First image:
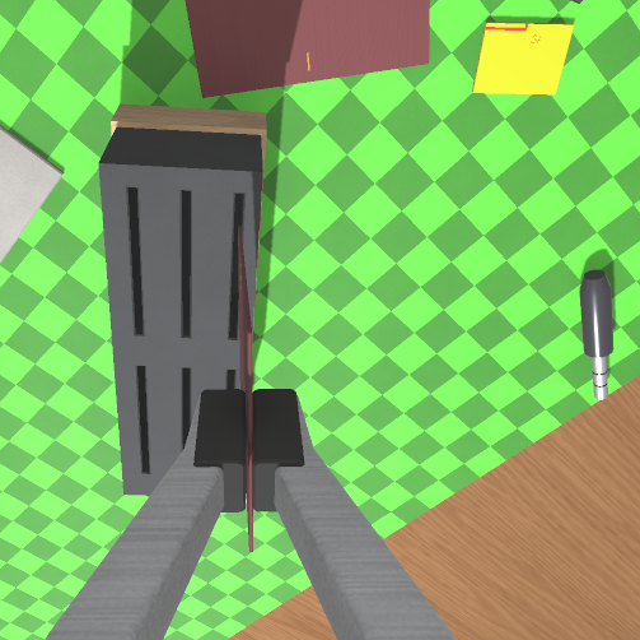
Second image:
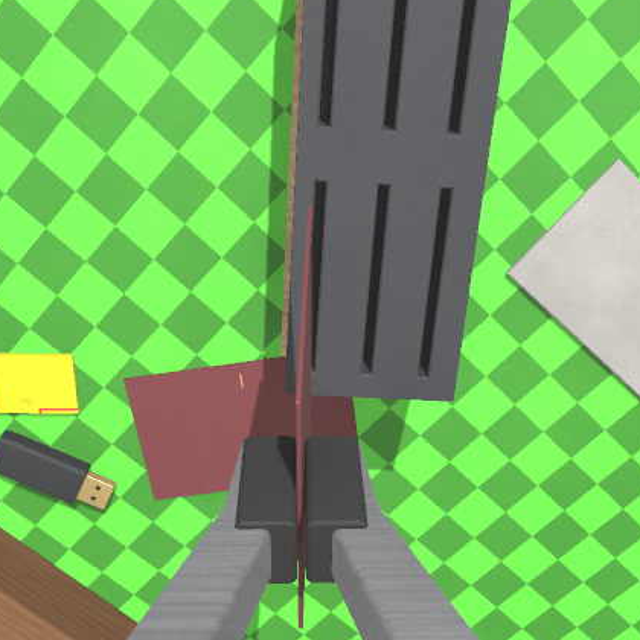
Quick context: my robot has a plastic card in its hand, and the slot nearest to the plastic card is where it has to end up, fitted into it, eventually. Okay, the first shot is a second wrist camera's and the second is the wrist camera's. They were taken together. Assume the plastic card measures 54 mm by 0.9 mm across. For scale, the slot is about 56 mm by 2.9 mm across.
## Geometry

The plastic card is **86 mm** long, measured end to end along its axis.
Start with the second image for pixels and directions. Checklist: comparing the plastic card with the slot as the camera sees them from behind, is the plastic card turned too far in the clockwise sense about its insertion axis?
No

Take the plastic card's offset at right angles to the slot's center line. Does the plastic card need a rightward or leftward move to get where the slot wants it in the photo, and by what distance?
Rightward, 1.7 mm

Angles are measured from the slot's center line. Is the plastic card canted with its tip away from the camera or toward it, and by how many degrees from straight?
Tip toward the camera, 10°

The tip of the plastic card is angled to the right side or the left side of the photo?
It is angled to the right side.

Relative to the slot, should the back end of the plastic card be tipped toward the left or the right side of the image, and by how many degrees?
Toward the right side, 2 degrees

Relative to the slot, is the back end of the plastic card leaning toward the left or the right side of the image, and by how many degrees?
Toward the left side, 2 degrees

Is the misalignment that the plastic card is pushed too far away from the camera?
No

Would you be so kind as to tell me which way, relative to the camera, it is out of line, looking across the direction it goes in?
Toward the camera
